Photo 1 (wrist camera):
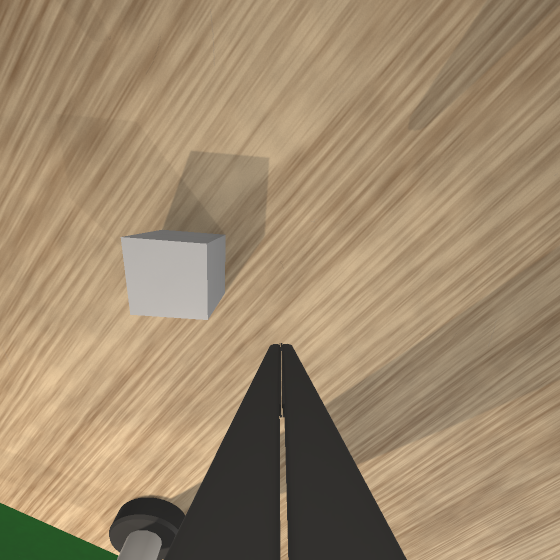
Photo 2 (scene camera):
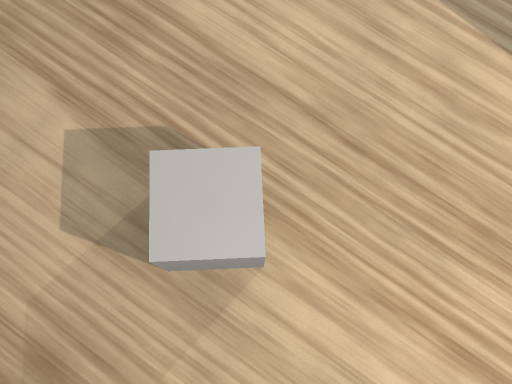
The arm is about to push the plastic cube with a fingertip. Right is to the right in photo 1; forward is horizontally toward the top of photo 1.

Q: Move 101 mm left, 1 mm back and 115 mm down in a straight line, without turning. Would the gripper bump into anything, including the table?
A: Yes.
